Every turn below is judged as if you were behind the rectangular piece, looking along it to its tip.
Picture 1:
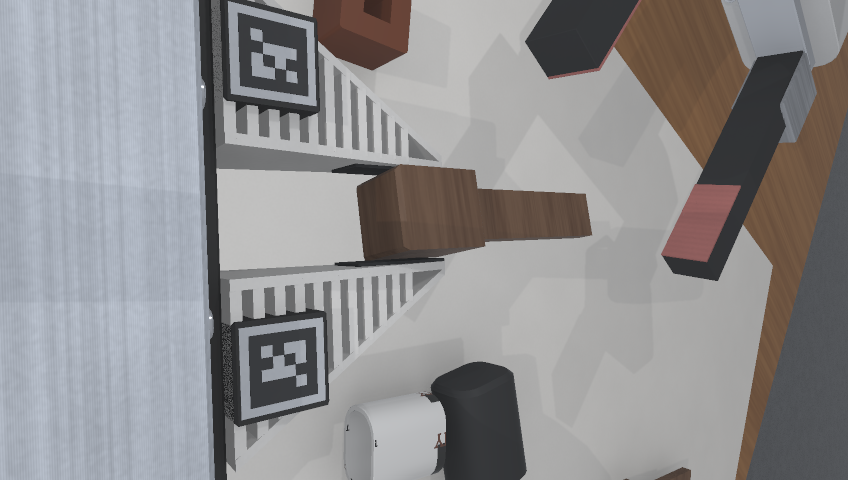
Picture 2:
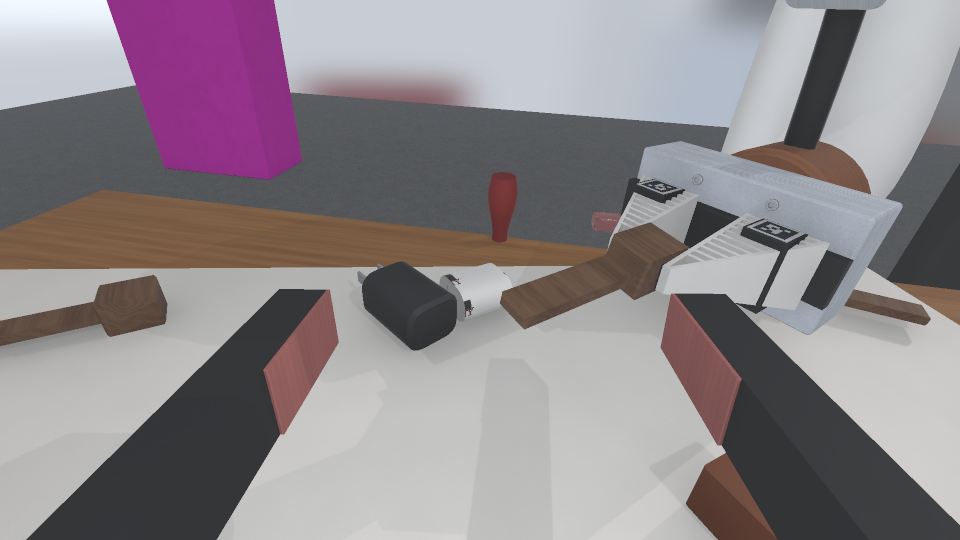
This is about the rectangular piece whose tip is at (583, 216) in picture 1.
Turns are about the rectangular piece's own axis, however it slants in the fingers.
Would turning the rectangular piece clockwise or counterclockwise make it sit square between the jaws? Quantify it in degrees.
Clockwise, 9°
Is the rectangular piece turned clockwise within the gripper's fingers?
No
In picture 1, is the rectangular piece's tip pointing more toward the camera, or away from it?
Away
